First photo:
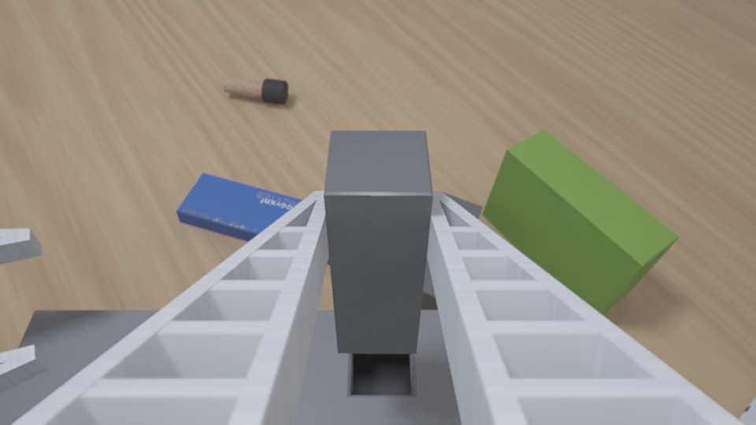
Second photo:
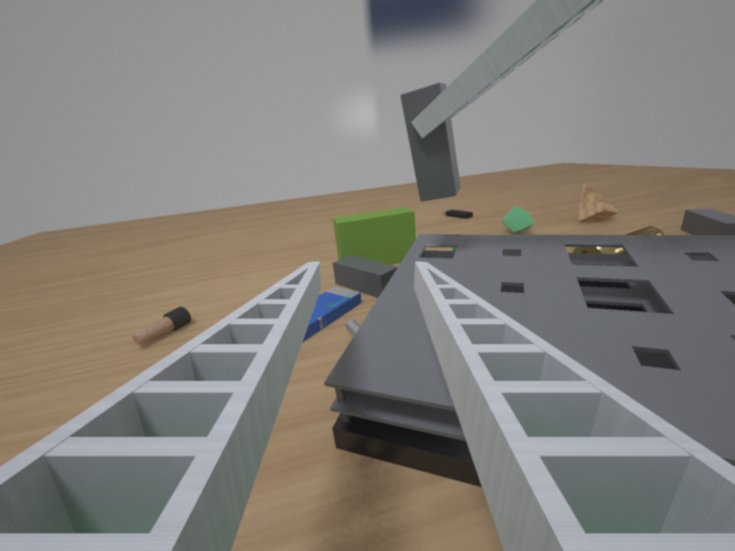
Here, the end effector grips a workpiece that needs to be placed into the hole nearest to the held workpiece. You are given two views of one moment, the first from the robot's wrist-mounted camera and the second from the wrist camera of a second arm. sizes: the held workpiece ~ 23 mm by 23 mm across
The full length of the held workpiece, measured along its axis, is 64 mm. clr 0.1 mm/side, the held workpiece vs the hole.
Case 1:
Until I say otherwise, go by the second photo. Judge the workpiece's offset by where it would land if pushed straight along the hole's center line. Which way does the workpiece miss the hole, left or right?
right
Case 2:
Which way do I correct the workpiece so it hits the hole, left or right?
left
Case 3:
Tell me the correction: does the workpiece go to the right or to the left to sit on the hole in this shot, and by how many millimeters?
To the left, 3.0 millimeters
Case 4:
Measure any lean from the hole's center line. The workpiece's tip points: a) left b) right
b
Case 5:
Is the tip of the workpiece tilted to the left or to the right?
The tip is tilted to the right.
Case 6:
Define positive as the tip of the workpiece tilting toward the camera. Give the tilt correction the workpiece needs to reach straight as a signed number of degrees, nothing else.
-2
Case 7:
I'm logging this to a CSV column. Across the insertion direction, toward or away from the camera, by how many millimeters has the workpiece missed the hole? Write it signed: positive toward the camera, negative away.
2.3
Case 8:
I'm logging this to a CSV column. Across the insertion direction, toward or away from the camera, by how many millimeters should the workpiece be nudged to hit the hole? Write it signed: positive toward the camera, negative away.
-2.3
